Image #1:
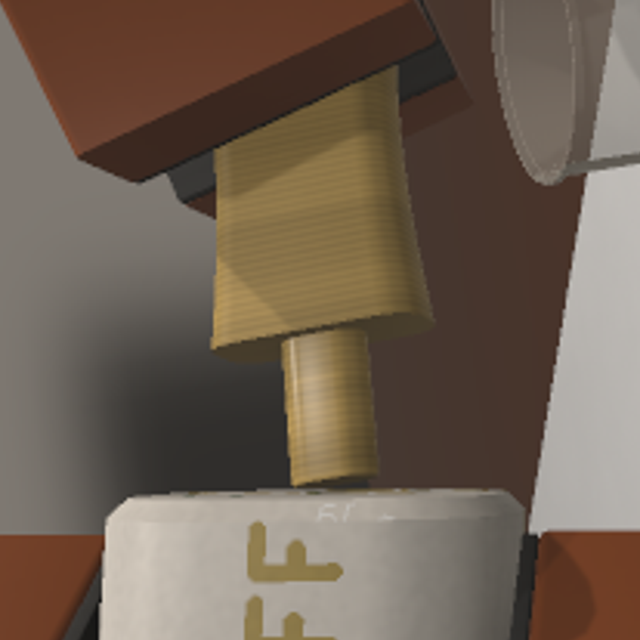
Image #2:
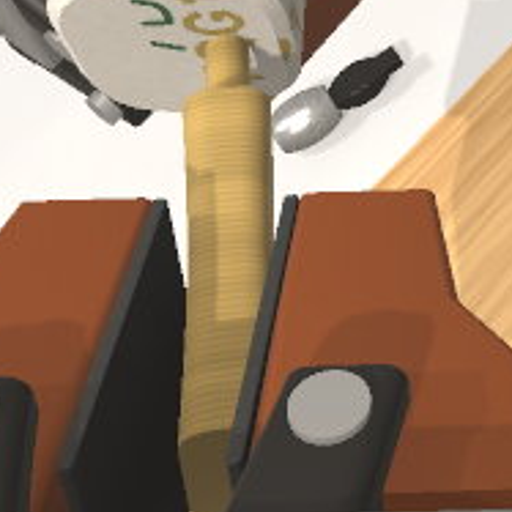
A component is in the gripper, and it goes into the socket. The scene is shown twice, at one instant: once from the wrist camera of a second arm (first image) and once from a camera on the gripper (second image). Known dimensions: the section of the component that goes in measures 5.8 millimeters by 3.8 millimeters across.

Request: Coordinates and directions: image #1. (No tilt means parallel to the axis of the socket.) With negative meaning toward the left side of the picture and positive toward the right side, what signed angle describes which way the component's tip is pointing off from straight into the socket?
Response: +6°

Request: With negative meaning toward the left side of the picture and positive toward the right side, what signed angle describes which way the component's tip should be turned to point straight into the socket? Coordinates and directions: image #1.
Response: -6°

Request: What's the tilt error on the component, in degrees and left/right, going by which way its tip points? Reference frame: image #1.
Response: 6° right

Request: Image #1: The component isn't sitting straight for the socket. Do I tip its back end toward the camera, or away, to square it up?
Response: Toward

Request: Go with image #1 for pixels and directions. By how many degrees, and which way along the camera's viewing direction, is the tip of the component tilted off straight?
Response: 9° toward the camera

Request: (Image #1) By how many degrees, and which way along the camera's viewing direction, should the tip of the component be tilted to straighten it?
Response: 9° away from the camera

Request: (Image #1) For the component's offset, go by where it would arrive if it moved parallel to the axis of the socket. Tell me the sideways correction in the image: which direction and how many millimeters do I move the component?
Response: Right, 1.7 mm
